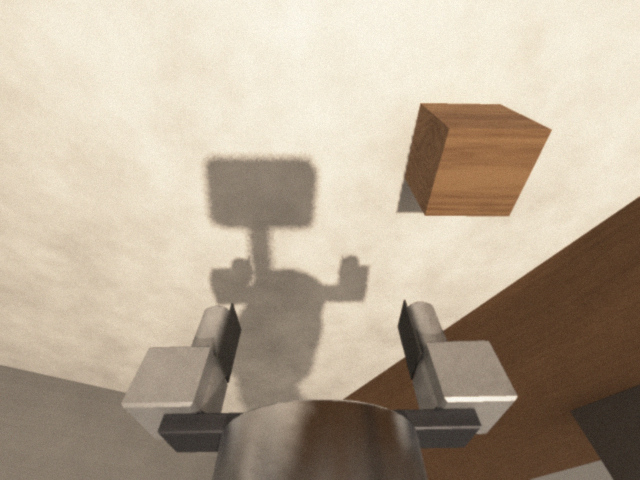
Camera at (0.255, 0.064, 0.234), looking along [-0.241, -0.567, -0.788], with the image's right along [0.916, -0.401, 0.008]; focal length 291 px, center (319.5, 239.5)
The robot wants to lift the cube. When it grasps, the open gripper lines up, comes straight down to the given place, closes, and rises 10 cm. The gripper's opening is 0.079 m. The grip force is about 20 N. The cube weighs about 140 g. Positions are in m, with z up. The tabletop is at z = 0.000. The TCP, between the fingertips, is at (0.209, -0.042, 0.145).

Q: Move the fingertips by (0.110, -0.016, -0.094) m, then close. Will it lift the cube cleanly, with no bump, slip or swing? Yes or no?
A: Yes
